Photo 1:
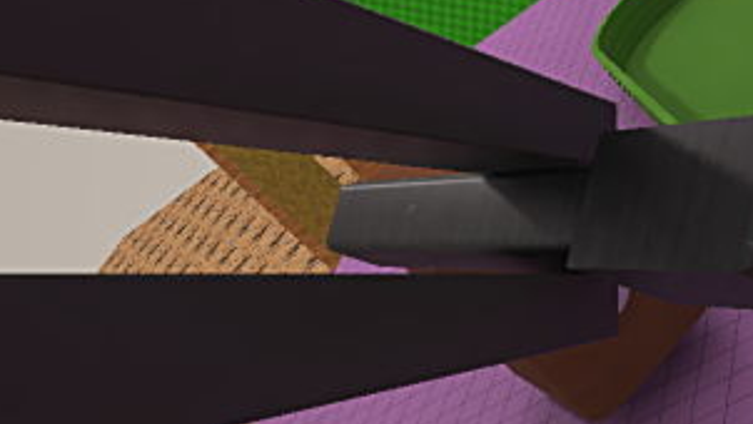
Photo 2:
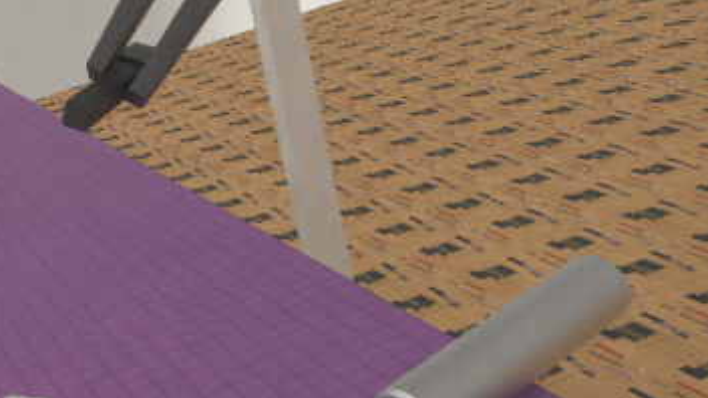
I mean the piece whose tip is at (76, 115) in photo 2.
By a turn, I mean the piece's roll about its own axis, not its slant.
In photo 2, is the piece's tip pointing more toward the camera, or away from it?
Toward
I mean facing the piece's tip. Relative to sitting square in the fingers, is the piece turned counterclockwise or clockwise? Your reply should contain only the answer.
Counterclockwise
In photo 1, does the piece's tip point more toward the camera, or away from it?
Away
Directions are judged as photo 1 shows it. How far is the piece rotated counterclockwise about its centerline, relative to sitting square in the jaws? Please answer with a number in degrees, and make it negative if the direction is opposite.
-16
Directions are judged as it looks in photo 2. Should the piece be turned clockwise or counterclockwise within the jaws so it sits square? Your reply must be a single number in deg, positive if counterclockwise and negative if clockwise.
-16
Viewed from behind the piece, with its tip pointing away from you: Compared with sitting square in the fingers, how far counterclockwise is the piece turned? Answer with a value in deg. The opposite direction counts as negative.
-16
